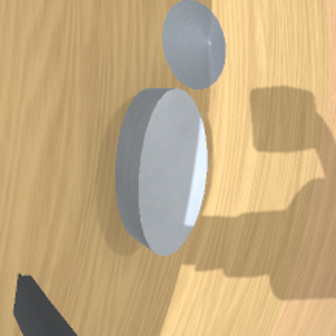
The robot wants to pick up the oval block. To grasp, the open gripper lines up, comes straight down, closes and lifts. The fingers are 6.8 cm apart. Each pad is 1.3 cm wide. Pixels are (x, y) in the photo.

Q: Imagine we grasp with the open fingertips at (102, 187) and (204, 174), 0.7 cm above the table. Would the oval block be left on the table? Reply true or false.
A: false
